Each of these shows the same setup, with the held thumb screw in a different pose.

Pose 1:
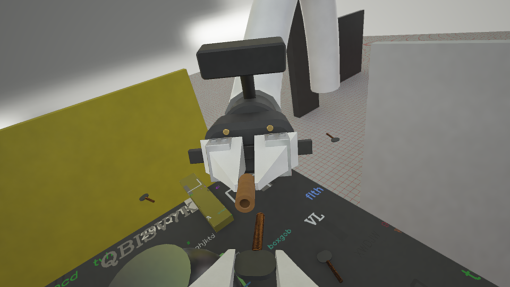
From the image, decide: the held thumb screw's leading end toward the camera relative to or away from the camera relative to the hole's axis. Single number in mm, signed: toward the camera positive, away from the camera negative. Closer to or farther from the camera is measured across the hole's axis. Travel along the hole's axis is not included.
-4.8

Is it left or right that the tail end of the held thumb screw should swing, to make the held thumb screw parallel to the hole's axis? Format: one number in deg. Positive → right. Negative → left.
+4

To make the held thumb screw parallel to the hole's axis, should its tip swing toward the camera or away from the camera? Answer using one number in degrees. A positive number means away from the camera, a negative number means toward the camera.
+4
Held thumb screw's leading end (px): [260, 215]
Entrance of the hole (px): [244, 204]
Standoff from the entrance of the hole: 1.8 mm

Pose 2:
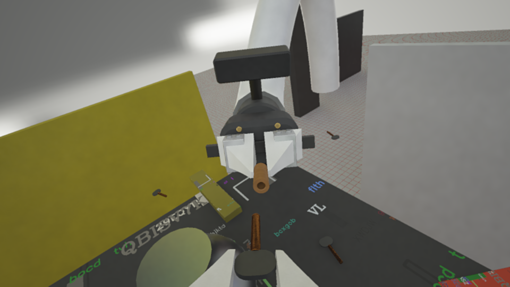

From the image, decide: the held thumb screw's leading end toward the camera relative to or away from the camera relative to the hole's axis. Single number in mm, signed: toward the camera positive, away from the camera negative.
-1.7

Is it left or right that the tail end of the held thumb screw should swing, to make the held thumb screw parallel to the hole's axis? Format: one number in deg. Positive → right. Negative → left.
0

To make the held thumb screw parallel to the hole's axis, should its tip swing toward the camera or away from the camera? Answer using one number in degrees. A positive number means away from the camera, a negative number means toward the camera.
+2
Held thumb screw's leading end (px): [255, 216]
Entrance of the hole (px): [261, 186]
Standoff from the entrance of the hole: 26.1 mm

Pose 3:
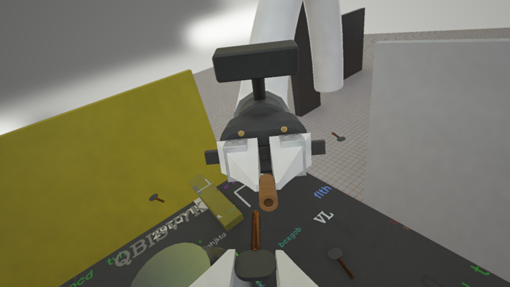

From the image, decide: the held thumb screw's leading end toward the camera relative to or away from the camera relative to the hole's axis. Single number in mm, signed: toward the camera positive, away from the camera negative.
-1.0

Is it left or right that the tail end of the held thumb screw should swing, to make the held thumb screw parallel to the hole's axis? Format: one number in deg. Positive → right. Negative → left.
0

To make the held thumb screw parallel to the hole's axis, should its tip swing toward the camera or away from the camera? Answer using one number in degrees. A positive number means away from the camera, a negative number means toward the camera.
+7
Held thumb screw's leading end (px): [256, 213]
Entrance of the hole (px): [268, 203]
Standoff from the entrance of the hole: 6.5 mm

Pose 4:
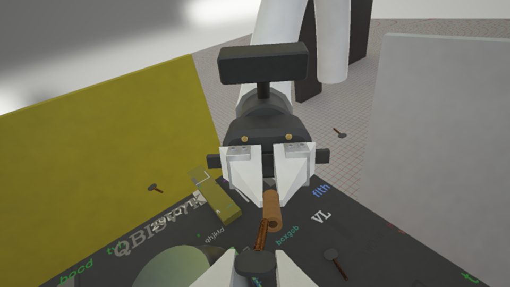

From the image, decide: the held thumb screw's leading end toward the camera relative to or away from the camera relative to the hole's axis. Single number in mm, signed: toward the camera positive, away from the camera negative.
+4.3

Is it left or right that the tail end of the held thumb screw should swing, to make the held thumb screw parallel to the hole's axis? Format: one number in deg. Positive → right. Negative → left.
+8

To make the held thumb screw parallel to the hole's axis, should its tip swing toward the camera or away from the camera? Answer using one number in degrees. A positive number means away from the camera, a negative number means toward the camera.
-10
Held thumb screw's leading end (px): [265, 221]
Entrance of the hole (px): [272, 224]
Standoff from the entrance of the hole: 2.3 mm

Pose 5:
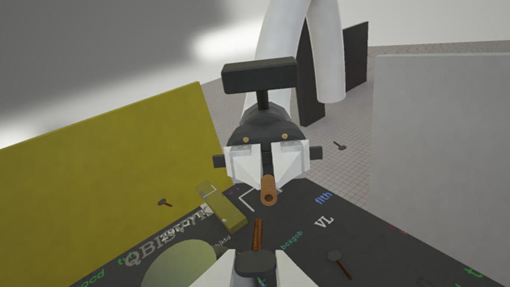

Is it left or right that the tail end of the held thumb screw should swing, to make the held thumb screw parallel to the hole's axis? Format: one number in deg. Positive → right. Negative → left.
+2

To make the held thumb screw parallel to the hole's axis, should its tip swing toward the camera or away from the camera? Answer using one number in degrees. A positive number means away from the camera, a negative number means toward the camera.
-3
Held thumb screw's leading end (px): [258, 221]
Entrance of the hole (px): [268, 198]
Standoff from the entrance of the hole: 22.0 mm

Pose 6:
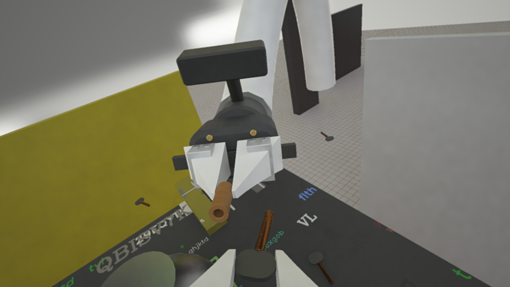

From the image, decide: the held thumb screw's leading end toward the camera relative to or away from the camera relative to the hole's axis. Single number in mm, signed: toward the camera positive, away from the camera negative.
+3.5

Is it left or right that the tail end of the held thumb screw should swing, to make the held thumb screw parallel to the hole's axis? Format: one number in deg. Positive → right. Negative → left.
+13

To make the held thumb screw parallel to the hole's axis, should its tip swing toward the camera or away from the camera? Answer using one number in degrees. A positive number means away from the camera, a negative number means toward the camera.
+9
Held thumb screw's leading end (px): [269, 213]
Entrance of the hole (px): [218, 214]
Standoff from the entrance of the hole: 0.6 mm

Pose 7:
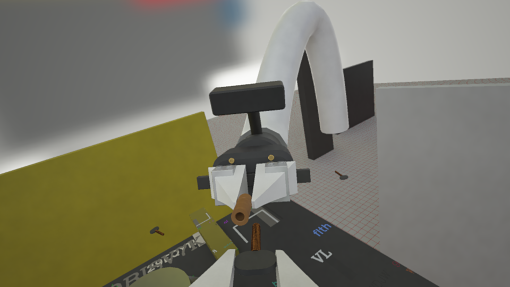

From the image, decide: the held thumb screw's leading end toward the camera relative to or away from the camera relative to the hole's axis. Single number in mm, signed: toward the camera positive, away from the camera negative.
+2.9

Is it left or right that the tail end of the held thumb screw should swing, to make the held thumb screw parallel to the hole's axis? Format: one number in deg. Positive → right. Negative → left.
-3

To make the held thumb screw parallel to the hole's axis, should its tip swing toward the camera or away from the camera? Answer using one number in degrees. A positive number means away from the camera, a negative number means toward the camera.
-1
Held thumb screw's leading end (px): [256, 226]
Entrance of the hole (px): [239, 217]
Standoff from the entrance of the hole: 10.7 mm

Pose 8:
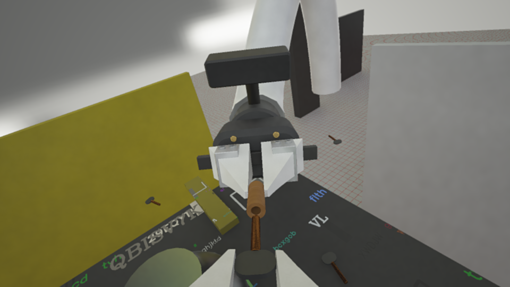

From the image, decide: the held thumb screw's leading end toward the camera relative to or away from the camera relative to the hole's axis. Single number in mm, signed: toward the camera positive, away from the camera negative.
0.0

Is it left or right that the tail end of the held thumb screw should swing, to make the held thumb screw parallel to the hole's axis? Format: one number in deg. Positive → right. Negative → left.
0

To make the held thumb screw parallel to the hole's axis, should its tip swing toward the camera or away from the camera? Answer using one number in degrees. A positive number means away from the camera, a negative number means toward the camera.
0
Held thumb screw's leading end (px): [255, 218]
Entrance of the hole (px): [256, 211]
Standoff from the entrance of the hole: 5.5 mm
